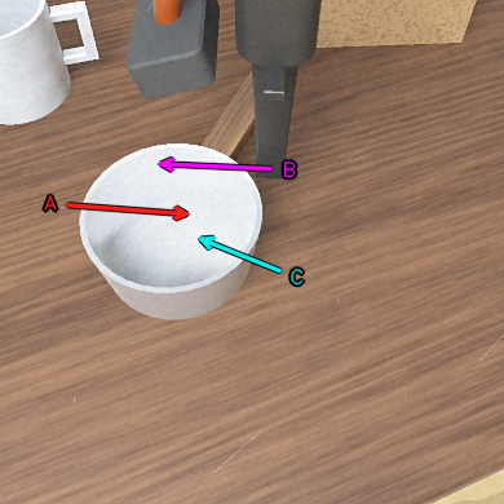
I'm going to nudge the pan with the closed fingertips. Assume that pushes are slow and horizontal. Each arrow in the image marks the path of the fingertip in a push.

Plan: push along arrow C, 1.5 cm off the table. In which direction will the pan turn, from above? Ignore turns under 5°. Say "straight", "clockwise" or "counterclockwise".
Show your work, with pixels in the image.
The push goes from (279, 270) to (201, 239).
In the image, it goes mostly left.
The center of mass is at (182, 228).
The push's line passes through the center of mass.
Pushing left, through the center of mass, slides it with almost no turn.
Answer: straight
